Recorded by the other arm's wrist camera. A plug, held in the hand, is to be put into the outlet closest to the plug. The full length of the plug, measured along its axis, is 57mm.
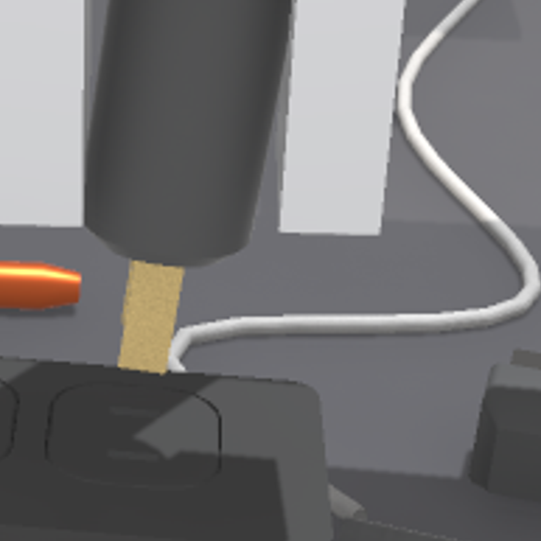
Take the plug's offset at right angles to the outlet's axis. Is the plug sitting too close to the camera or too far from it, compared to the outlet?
Too close
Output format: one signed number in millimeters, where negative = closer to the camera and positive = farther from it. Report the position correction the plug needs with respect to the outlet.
3.1
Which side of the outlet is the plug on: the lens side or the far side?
the lens side
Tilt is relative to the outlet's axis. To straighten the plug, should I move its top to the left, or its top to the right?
Top to the left
